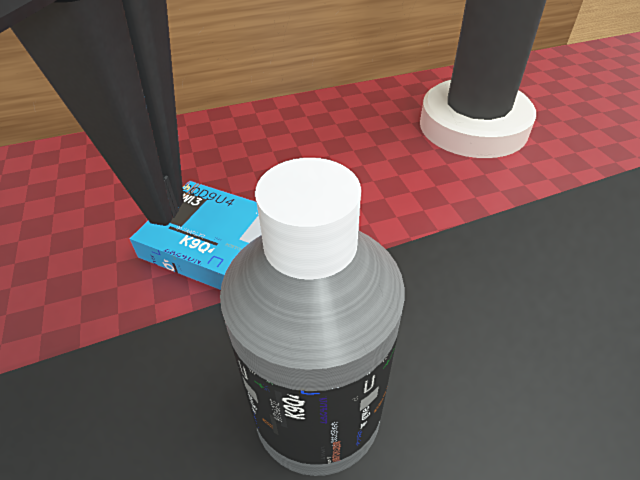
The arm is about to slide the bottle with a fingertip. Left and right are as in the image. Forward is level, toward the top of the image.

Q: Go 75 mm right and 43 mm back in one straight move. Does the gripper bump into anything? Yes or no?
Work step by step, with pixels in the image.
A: Path of the gripper's tip: (167, 213) to (433, 331)
Height above the table: 120 mm to 120 mm
After 28 mm, a finger hits the bottle at (258, 185).
Answer: Yes
